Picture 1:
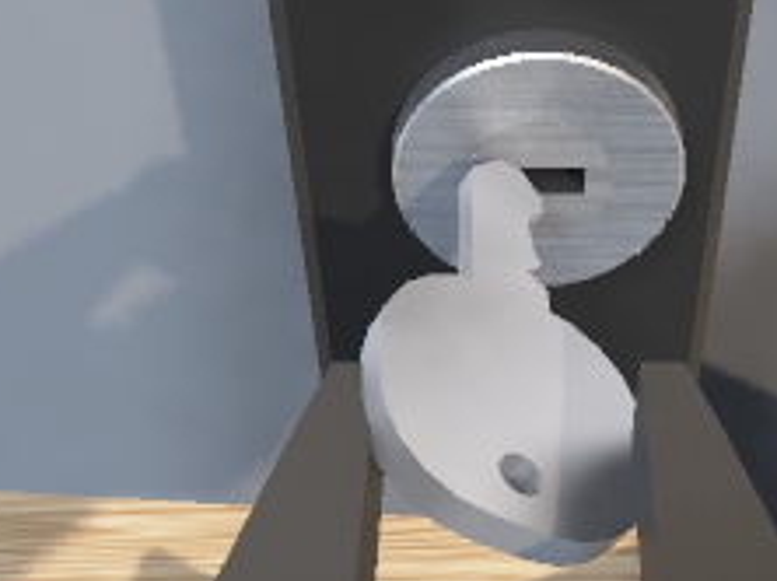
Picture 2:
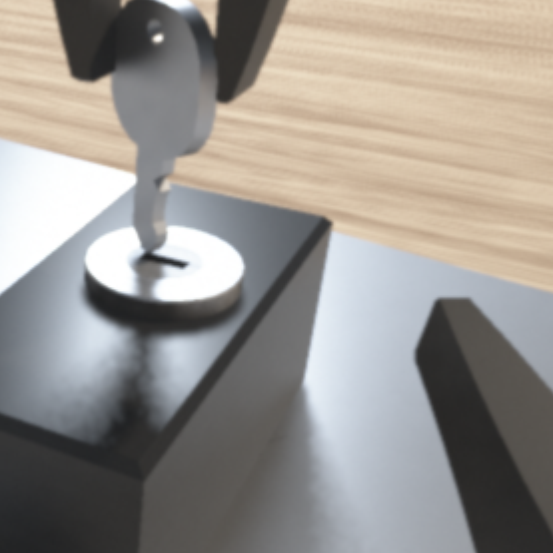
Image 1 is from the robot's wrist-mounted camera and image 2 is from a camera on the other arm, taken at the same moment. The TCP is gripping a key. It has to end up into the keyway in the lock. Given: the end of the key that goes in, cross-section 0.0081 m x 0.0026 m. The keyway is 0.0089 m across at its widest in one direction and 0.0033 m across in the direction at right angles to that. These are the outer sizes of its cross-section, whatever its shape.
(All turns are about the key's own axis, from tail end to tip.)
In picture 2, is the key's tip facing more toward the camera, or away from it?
Away
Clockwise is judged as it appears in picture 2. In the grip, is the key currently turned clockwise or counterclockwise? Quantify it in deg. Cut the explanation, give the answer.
Clockwise, 31°
